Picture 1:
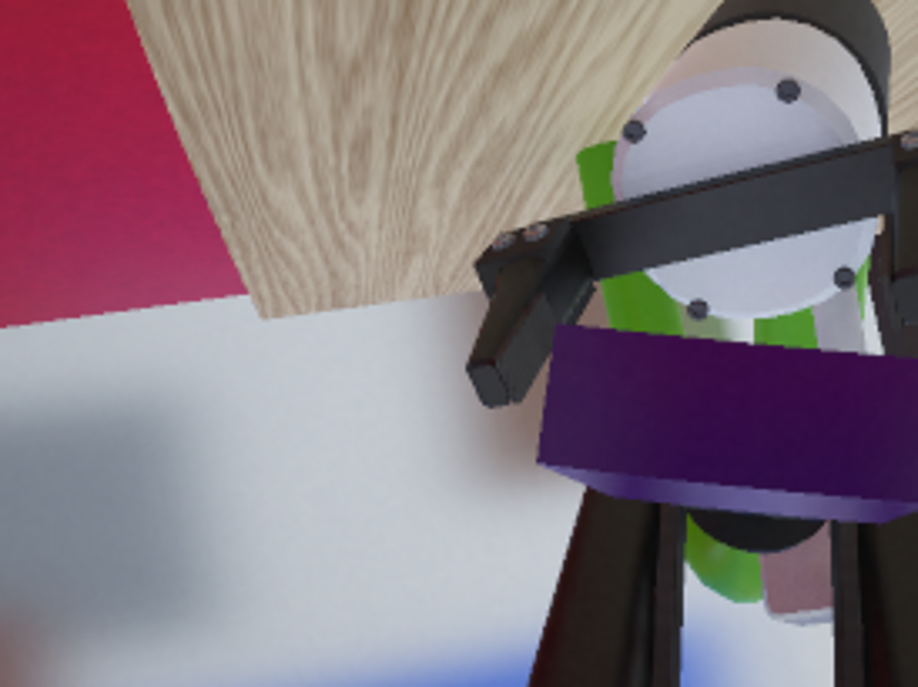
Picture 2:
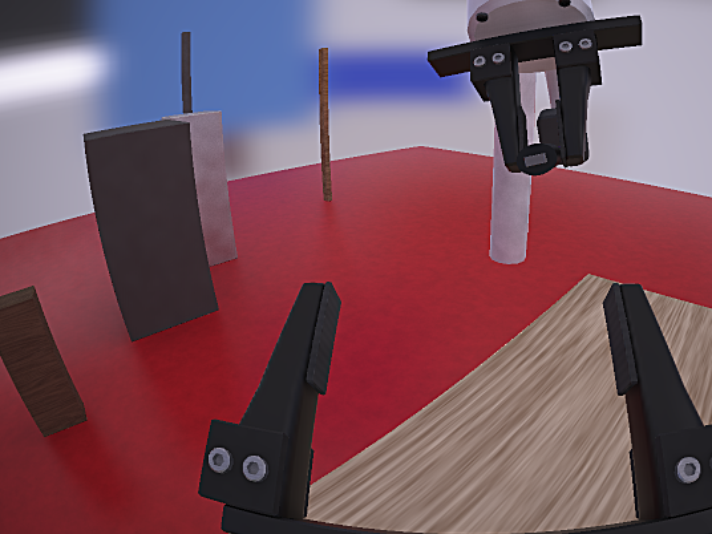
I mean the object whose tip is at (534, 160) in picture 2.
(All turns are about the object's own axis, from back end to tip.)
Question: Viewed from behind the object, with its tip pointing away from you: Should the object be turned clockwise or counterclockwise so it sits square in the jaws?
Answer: counterclockwise
